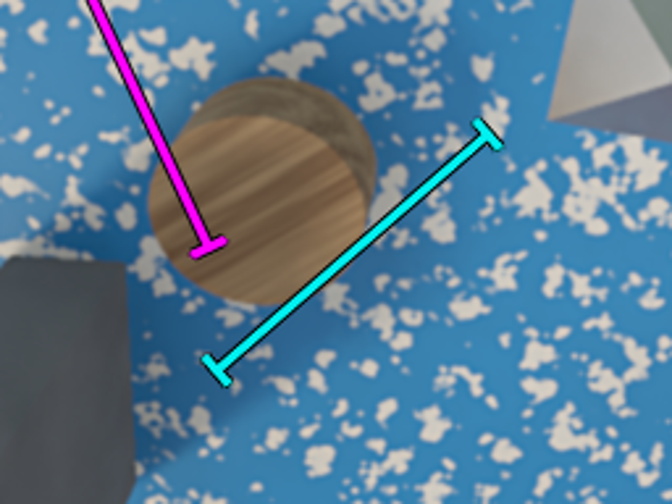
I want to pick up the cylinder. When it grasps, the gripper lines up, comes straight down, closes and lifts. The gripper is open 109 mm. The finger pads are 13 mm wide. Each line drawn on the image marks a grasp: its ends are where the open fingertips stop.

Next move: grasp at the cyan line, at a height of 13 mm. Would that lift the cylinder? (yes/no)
no
